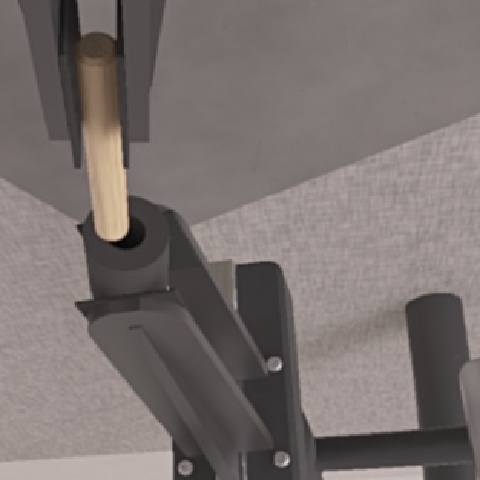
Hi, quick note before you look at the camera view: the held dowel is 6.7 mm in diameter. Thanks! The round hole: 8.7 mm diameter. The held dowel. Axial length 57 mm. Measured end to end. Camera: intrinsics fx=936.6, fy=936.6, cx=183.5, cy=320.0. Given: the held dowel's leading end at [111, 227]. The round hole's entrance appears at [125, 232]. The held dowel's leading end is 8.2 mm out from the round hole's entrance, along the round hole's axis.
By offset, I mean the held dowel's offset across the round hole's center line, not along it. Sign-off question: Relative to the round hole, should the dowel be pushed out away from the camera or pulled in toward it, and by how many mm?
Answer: Out away from the camera, 3.1 mm
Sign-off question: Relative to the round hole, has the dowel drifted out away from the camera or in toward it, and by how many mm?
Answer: In toward the camera, 3.1 mm
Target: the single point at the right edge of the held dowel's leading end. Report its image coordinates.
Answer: [124, 226]
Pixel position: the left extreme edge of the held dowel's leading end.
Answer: [99, 228]
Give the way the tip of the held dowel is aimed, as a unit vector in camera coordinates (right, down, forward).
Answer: [-0.03, 0.39, 0.92]
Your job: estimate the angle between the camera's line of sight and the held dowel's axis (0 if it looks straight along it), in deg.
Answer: 28.7°
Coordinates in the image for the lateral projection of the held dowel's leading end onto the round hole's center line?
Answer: [124, 213]
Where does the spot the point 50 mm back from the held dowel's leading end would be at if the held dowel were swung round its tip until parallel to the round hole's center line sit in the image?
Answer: [98, 72]
